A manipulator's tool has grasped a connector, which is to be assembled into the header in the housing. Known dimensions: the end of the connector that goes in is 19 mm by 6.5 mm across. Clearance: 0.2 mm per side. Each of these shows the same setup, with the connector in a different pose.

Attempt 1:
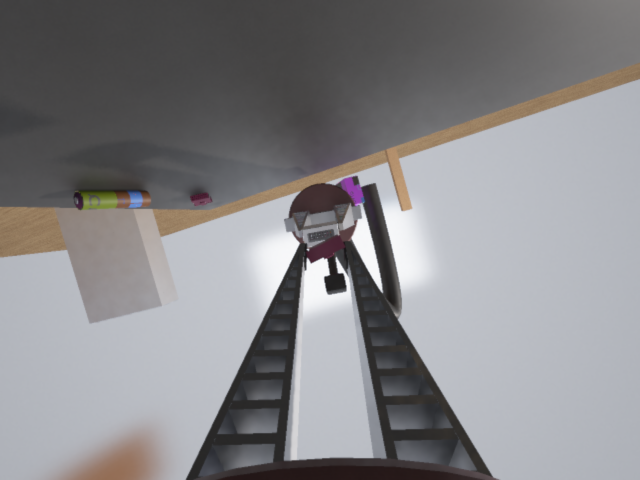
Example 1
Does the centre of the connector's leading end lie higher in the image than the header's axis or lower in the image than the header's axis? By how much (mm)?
2.3 mm lower
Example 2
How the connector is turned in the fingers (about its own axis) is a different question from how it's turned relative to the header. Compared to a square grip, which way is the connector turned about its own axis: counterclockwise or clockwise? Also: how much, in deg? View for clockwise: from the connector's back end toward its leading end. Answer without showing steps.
24° counterclockwise
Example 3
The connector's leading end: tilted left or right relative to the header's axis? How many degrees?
1° right
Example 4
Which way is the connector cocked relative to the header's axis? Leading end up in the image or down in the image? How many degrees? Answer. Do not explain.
5° down
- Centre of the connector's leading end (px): (326, 245)

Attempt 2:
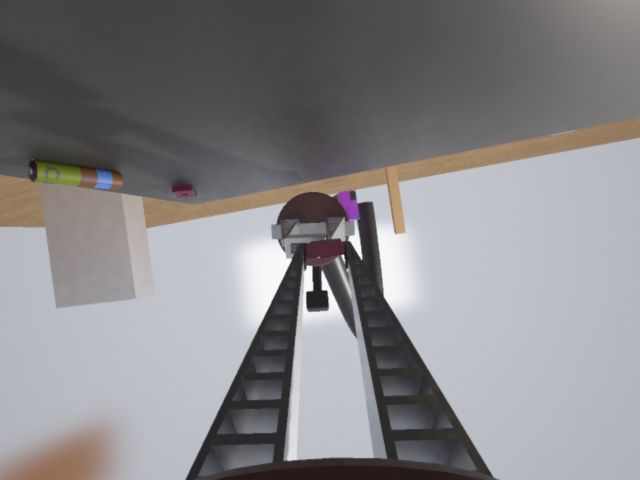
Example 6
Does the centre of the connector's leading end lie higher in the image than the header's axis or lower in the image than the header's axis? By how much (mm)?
2.2 mm higher
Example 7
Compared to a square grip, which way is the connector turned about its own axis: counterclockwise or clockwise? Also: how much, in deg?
4° counterclockwise
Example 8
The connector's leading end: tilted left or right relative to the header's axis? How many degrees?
1° right
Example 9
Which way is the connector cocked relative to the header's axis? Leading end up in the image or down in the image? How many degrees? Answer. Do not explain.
1° down
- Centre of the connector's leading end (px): (325, 244)
